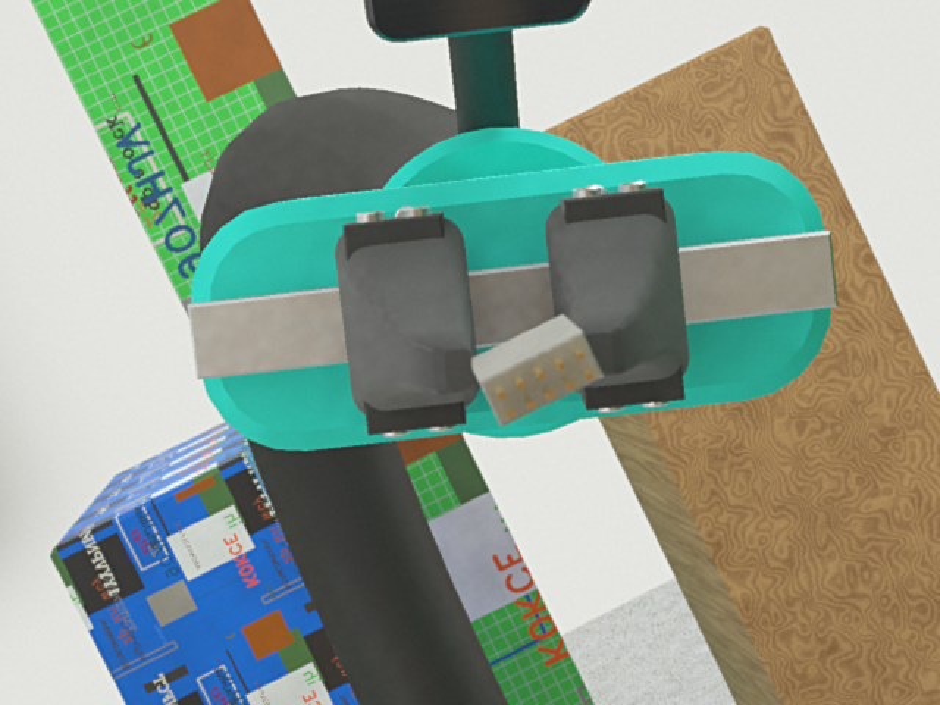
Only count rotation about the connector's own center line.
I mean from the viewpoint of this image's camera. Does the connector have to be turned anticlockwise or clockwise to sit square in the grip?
Clockwise
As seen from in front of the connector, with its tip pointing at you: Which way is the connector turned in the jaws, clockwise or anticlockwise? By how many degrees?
19° anticlockwise
